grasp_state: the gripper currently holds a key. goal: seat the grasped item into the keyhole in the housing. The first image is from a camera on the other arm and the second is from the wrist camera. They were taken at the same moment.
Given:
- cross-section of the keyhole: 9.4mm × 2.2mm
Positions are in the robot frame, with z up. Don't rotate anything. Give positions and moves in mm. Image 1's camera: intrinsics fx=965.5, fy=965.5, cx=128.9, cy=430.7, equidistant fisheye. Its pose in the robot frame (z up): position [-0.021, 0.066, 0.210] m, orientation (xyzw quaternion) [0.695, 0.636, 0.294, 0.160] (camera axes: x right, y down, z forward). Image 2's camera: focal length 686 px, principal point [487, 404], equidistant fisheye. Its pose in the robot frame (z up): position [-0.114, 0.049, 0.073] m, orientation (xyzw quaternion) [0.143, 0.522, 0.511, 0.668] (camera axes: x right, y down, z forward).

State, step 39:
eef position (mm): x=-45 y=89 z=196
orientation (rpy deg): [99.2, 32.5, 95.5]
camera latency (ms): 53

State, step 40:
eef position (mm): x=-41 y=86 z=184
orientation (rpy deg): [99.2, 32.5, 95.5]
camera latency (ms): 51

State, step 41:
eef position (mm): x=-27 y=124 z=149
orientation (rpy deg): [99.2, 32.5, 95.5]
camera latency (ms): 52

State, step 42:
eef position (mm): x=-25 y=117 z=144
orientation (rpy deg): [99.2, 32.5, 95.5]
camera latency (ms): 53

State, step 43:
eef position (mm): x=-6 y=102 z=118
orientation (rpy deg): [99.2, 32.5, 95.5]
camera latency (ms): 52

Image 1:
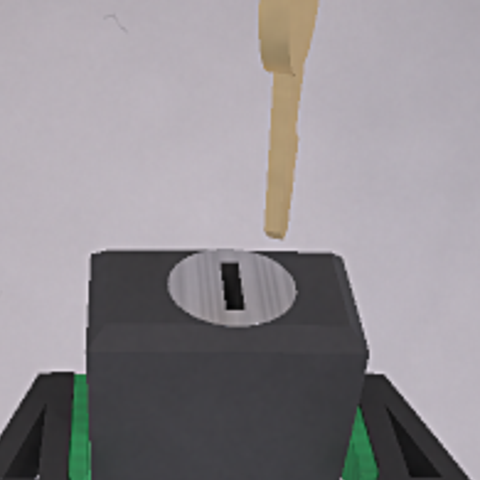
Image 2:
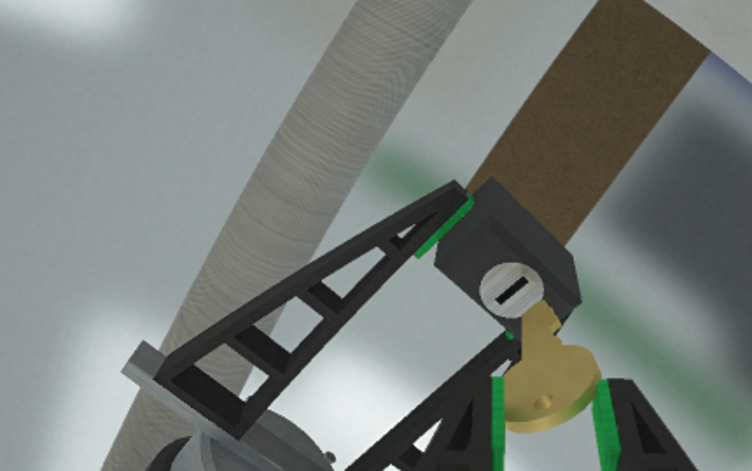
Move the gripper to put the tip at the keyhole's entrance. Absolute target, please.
x=-1 y=96 z=120
